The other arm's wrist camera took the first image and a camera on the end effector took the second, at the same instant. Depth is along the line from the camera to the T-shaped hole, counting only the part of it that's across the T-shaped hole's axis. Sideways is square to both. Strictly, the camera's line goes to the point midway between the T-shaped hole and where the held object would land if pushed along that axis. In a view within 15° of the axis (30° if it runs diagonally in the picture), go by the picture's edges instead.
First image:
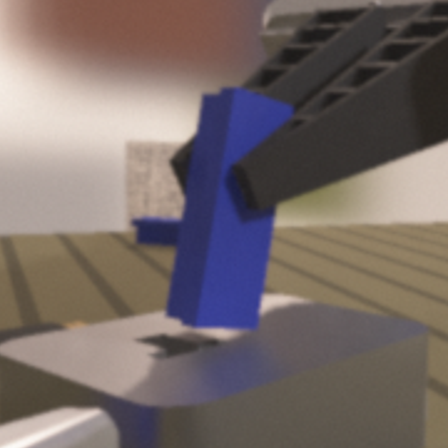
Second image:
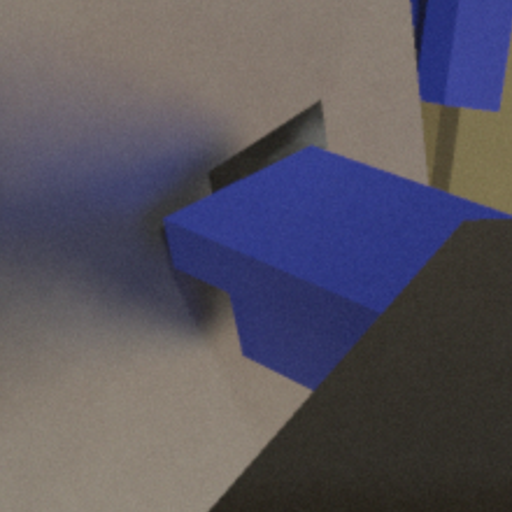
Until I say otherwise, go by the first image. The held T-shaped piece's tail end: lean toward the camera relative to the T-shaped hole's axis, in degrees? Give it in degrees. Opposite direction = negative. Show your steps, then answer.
If it were straight, the held T-shaped piece would be seen about 76° from end-on
It's seen about 84° from end-on
Its tail end leans 84 - 76 = 8° away from the camera, so its tip points toward the camera
So: -8
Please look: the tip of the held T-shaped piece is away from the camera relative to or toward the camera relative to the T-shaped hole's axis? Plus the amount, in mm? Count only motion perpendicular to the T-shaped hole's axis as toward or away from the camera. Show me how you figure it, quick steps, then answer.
The first image: tip at (202, 322), T-shaped hole at (172, 343)
The second image: tip at (257, 262), T-shaped hole at (282, 214)
Let g be the gap along the axis, d the offset away from the first image's camera, and s the offset to the right in the first image
s ≈ 6.4 mm
In the first image it looks 4.3 mm out along the axis: 0.97 g + 0.26 d = 4.3
In the second image it looks 4.9 mm across the axis (down is positive): 1.0 d - 0.03 s = 4.9
Solving: g = 3.1 mm, d = 5.1 mm
So: 5.1 mm away
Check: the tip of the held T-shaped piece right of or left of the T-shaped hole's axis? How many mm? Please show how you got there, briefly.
Tip at (202, 322), T-shaped hole at (172, 343)
Gap along the axis ≈ 3.1 mm
Pushed straight in, it lands at (202, 336)
Its miss has a component of 30.1 px right
Scale that way ≈ 4.72 px/mm
Offset = 30.1 / 4.72 = 6.4 mm
So: 6.4 mm right
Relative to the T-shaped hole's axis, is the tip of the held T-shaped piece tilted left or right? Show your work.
Tip at (202, 322)
50 mm back along its center line: (237, 110)
If it were straight, that would be at (202, 103)
The difference has a component of 36.0 px right
At about 4.61 px/mm, that's 36.0 / 4.61 = 7.8 mm
Its tail end leans asin(7.8 / 50) = 9° that way, so its tip points left
So: Left
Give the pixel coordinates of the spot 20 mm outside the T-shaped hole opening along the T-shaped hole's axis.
(171, 254)
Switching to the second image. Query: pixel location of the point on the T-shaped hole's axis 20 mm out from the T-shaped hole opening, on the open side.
(453, 254)
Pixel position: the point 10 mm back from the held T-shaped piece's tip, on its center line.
(330, 294)
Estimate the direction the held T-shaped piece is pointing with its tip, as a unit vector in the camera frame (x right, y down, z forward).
[-0.80, -0.32, 0.51]
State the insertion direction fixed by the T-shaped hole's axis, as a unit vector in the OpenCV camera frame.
[-0.90, -0.22, 0.38]
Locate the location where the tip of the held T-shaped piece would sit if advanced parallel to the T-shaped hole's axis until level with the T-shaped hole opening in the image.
(231, 255)
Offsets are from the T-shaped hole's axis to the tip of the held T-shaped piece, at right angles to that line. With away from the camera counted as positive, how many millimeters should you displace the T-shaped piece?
6.4 mm
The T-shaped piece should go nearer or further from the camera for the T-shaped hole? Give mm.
Further, 6.4 mm.
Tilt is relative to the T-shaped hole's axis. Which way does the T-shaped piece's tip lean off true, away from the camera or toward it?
Away
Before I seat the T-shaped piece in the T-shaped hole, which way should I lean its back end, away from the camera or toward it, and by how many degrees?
Away from the camera, by 9 degrees.
